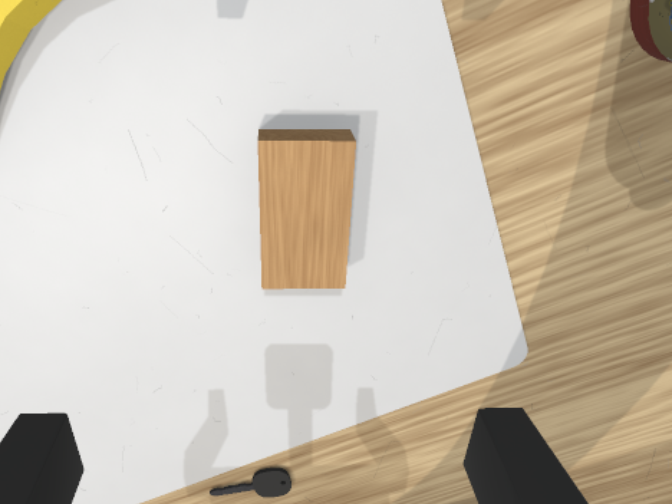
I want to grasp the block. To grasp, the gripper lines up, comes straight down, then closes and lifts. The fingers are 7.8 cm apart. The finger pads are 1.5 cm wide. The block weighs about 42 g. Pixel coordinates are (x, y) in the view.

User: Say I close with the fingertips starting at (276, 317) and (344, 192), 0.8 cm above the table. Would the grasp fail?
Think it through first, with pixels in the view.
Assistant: Way in: a finger hits the block at (333, 193).
Answer: Yes
